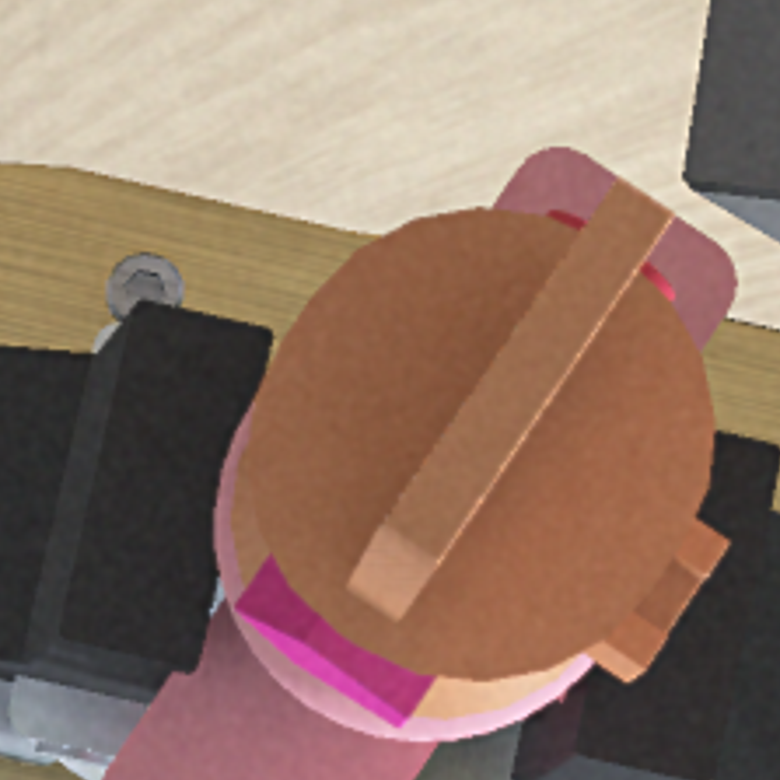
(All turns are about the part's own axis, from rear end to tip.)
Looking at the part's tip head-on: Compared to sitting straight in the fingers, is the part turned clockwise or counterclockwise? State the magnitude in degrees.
22 deg clockwise

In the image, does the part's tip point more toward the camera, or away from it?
toward

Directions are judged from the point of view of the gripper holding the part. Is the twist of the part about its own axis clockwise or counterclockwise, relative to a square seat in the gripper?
counterclockwise

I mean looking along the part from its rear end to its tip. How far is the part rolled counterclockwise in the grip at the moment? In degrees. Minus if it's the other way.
22
